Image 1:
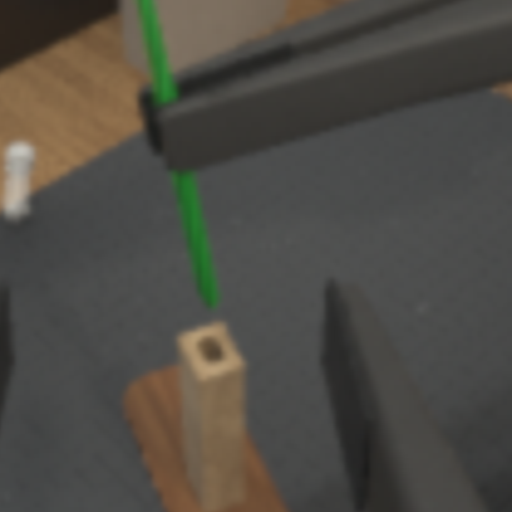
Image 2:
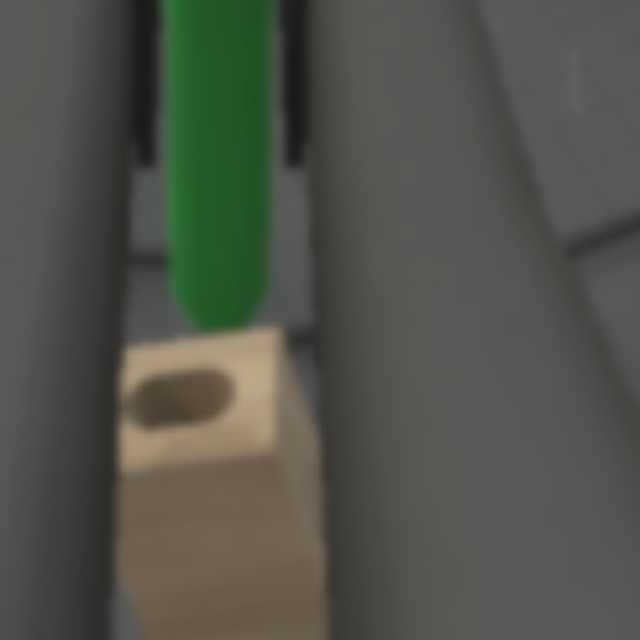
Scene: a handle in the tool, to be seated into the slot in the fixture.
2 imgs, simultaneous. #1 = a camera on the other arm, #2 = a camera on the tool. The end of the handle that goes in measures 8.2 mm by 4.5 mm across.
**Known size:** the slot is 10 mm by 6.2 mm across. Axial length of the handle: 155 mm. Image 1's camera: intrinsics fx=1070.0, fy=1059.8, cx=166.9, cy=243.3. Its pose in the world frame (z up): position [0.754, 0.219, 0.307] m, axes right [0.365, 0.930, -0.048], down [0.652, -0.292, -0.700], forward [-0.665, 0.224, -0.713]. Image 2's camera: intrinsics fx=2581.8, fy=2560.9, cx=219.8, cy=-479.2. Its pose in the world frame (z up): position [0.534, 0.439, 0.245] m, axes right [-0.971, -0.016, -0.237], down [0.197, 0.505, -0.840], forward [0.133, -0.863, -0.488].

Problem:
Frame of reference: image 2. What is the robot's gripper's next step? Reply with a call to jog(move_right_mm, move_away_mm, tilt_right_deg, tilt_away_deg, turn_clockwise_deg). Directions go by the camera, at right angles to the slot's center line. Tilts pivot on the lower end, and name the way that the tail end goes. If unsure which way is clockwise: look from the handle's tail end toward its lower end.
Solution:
jog(-5.3, 4.6, -14, 0, 3)

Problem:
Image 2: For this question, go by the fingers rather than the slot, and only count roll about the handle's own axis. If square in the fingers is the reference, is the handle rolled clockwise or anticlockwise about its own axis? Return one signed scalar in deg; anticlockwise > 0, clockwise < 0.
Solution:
0.0
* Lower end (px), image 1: [210, 303]
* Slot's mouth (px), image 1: [210, 350]
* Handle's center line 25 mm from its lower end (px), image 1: [194, 229]
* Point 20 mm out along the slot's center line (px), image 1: [209, 302]
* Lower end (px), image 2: [220, 321]
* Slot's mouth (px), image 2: [180, 398]
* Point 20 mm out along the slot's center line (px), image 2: [120, 234]
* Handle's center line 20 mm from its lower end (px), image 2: [220, 131]
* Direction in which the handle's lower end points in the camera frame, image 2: [0.00, 0.89, 0.45]
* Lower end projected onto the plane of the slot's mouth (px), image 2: [252, 414]
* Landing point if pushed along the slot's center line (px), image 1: [211, 330]
